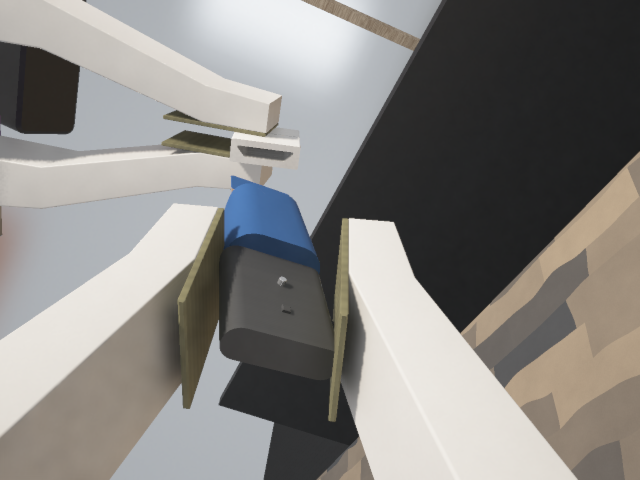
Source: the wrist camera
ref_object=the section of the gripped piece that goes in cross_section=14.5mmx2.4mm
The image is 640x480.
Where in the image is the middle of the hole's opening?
(264,154)
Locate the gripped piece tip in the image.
(258,189)
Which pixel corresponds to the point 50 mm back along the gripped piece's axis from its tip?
(277,321)
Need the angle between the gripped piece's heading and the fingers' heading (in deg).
11 deg
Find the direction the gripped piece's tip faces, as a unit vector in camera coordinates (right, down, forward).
[-0.15, -0.50, 0.85]
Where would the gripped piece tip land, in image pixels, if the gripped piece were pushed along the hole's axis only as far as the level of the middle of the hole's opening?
(263,163)
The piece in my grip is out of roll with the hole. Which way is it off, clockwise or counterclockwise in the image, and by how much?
Clockwise, by 15°.
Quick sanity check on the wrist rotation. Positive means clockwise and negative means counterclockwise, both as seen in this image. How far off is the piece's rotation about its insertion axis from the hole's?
15°
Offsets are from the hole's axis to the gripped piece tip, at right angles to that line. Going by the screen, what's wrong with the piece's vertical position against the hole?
It's low
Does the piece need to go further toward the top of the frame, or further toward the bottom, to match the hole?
Further toward the top
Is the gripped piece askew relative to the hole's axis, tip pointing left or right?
left
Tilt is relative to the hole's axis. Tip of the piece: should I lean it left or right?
Right.
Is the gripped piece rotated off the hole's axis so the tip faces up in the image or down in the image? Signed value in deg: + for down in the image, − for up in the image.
-9
